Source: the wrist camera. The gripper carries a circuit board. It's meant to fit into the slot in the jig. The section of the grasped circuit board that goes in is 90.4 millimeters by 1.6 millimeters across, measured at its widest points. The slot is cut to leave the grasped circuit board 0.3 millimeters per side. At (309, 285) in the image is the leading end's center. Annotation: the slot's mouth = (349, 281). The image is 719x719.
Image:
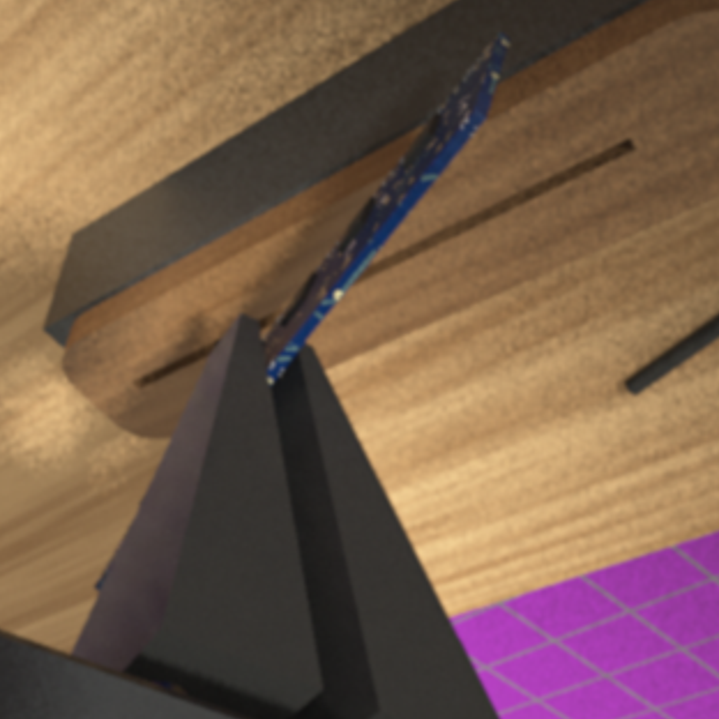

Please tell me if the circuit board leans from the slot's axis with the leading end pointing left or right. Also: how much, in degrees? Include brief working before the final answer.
Leading end at (309, 285)
20 mm back along its center line: (278, 346)
If it were straight, that would be at (300, 378)
The difference has a component of 23.8 px left
At about 7.17 px/mm, that's 23.8 / 7.17 = 3.3 mm
Its back end leans asin(3.3 / 20) = 9° that way, so its leading end points right
Answer: 9° right

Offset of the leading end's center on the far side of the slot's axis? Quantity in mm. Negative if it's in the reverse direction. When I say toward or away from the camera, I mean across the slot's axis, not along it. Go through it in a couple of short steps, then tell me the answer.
Leading end at (309, 285), slot at (349, 281)
Gap along the axis ≈ 6.6 mm
Pushed straight in, it lands at (311, 258)
Its miss has a component of 21.1 px to the near side
Scale that way ≈ 4.93 px/mm
Offset = 21.1 / 4.93 = 4.3 mm
Answer: -4.3

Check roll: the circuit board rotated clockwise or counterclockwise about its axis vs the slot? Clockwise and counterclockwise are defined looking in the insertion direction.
Counterclockwise

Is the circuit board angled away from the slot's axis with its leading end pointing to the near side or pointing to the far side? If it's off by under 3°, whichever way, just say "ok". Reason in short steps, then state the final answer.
Leading end at (309, 285)
20 mm back along its center line: (278, 346)
If it were straight, that would be at (300, 378)
The difference has a component of 26.1 px to the near side
At about 5.11 px/mm, that's 26.1 / 5.11 = 5.1 mm
Its back end leans asin(5.1 / 20) = 15° that way, so its leading end points to the far side
Answer: Far side

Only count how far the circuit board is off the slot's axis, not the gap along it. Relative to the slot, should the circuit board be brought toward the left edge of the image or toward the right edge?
It should be brought toward the right edge.

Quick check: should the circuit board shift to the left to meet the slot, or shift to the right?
It should shift to the right.
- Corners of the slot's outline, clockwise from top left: (138, 378), (617, 143), (624, 155), (146, 386)
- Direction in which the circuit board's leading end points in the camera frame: [0.31, -0.53, 0.79]
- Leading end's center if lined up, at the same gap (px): (347, 309)
